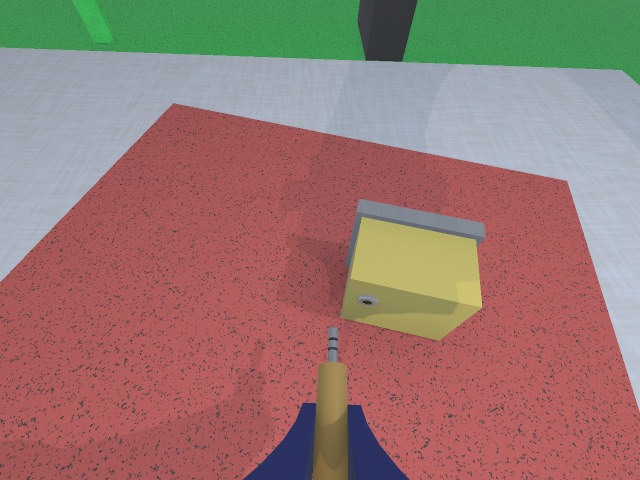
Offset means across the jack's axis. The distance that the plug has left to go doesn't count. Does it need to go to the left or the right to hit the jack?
right
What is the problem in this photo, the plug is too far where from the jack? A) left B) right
A
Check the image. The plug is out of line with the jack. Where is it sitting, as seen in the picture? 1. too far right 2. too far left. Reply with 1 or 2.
2
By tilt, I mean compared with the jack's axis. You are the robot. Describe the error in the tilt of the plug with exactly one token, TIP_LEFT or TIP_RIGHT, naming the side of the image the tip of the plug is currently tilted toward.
TIP_LEFT
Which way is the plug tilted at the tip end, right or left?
Left
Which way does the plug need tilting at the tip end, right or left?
Right
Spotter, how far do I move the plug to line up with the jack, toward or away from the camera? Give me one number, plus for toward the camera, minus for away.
-13.6 mm
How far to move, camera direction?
13.6 mm away from the camera.
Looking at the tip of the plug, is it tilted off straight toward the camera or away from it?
Away
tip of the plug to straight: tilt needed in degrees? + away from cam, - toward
-5°
